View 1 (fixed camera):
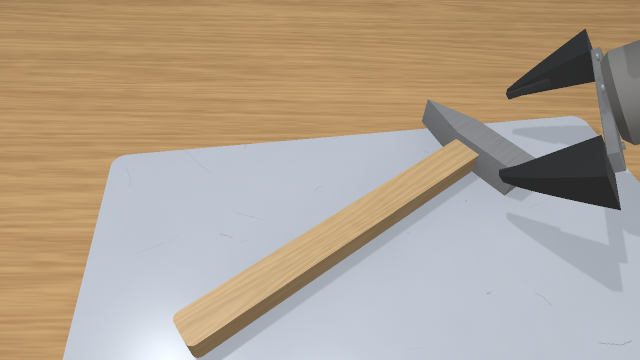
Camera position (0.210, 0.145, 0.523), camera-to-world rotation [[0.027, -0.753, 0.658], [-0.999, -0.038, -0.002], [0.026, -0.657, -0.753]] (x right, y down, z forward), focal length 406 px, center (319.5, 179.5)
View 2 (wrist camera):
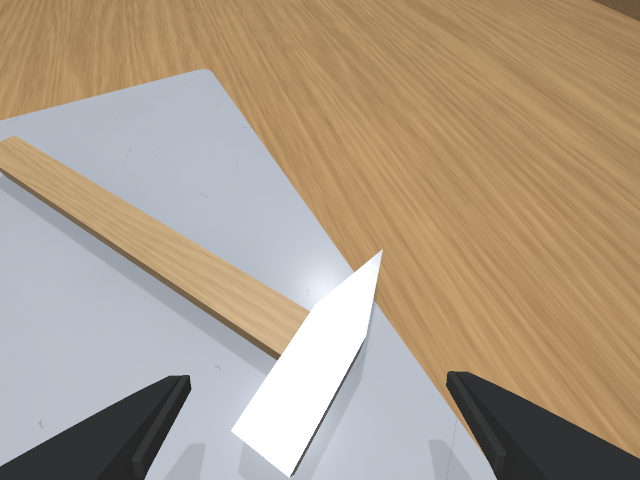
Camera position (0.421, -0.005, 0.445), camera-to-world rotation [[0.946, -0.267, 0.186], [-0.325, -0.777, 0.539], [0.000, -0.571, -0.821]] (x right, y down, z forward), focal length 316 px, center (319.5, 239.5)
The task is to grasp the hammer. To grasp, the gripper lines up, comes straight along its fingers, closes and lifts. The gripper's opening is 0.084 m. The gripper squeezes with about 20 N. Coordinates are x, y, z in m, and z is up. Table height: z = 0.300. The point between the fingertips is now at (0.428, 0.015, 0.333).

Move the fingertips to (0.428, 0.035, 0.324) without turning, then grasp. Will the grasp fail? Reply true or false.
true

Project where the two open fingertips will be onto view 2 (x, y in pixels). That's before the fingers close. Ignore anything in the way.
(194, 332) and (411, 329)

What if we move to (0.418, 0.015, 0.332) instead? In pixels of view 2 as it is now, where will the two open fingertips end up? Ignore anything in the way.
(158, 393) and (417, 389)

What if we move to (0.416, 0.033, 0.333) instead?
(149, 341) and (387, 338)
